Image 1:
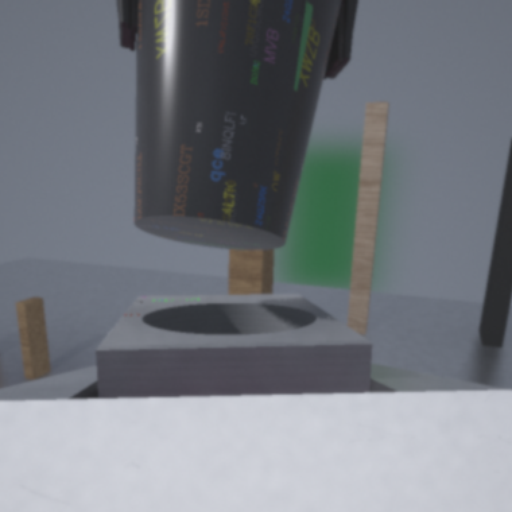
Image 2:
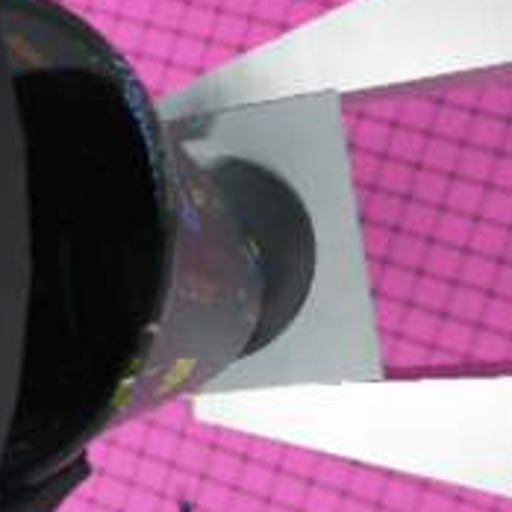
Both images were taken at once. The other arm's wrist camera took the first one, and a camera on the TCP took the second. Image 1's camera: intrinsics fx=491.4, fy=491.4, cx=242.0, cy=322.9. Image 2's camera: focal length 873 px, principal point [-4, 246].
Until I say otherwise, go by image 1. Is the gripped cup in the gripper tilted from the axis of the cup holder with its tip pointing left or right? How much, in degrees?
7 degrees left
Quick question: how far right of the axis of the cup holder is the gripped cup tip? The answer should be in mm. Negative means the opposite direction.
-5.4
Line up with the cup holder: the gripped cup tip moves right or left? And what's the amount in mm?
5.4 mm right
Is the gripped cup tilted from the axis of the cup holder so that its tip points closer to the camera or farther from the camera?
closer
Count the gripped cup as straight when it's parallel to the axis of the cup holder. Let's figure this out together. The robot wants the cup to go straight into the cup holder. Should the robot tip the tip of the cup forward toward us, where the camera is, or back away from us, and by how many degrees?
Back away from us, 12 degrees.
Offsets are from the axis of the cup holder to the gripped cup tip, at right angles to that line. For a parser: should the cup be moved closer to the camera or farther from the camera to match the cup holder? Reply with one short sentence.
It should be moved closer to the camera.
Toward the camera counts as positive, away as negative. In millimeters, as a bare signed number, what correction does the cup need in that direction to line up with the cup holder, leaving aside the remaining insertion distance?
7.7
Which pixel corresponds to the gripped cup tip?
[210, 235]
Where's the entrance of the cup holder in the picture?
[229, 316]
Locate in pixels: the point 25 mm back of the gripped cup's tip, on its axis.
[220, 152]
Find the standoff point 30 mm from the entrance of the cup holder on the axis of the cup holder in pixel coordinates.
[229, 210]
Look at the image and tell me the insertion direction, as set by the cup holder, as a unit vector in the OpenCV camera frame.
[0.00, 0.98, 0.20]
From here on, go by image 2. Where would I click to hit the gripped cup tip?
[148, 284]
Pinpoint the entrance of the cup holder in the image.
[196, 252]
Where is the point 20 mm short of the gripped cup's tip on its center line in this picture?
[109, 275]
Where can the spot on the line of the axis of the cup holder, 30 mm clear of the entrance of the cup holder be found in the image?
[181, 253]
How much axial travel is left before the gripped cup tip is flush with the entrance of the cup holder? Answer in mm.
23.1 mm
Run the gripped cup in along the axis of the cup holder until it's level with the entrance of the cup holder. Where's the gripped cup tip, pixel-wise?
[163, 280]
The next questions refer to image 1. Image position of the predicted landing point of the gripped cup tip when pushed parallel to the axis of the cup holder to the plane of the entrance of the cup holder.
[211, 311]
